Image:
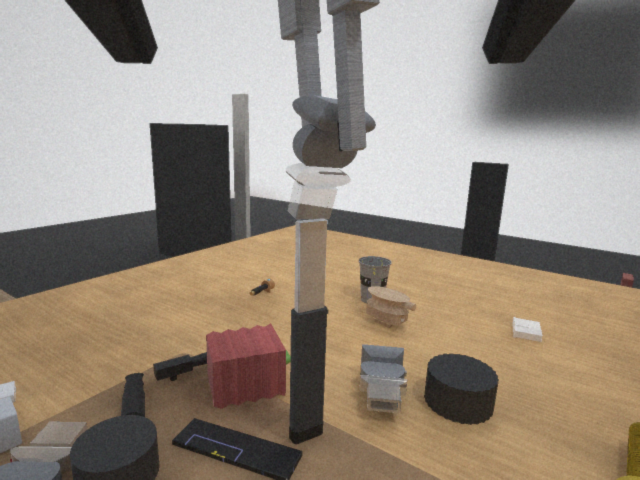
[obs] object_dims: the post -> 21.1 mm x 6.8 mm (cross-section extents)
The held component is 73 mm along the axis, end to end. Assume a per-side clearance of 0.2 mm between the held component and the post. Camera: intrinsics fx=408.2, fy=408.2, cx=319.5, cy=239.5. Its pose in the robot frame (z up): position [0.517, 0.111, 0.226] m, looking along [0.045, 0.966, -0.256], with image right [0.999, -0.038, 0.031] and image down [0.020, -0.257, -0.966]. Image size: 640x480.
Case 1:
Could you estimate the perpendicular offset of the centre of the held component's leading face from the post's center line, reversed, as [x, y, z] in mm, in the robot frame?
[2.1, 3.8, 0.0]
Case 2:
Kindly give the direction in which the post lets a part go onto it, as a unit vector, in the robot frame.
[0.00, 0.00, -1.00]
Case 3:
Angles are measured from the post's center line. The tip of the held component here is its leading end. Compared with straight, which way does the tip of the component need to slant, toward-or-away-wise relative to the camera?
Toward the camera
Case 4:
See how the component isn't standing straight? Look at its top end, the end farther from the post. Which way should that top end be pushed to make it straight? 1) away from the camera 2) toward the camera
1
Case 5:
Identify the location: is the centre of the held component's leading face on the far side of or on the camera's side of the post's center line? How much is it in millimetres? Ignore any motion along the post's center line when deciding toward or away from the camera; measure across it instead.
Can't tell exactly from this view: probably between 15.0 mm to the camera's side and 2.0 mm to the camera's side. I'd look again from closer, or from another side.
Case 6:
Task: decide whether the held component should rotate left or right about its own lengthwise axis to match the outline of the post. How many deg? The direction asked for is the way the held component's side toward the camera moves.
Left, 2 deg
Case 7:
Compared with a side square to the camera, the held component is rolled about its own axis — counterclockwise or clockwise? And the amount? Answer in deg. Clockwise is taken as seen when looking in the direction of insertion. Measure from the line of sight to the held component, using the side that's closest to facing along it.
Counterclockwise, 35 deg
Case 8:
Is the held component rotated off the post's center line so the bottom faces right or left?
Left
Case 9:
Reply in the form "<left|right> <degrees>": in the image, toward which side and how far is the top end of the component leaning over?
right 12
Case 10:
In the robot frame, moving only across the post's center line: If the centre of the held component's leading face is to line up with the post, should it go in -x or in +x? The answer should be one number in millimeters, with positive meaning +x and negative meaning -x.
2.1
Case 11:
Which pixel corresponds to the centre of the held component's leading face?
(308, 215)
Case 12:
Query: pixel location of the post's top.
(311, 220)
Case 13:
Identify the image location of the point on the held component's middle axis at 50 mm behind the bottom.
(327, 140)
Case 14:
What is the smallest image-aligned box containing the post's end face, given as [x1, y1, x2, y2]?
[295, 218, 328, 223]
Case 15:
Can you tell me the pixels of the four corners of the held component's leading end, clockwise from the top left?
(286, 211), (321, 210), (330, 218), (295, 219)
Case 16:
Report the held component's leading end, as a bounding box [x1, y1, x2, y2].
[286, 210, 330, 219]
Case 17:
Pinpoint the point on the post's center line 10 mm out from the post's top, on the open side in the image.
(312, 205)
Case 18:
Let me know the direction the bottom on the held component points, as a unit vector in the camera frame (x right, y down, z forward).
[-0.24, 0.87, 0.43]
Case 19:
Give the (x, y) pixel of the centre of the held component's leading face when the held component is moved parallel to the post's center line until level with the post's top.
(308, 221)
